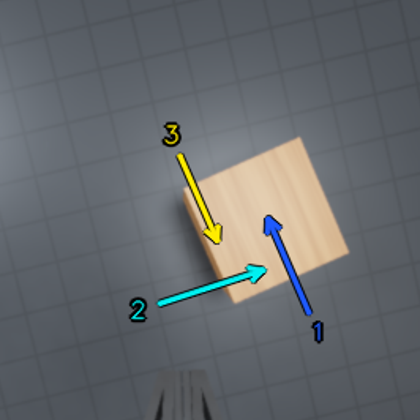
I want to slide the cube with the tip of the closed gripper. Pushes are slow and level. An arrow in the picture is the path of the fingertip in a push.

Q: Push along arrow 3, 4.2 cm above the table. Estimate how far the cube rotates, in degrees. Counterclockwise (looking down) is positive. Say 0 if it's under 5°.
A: 43
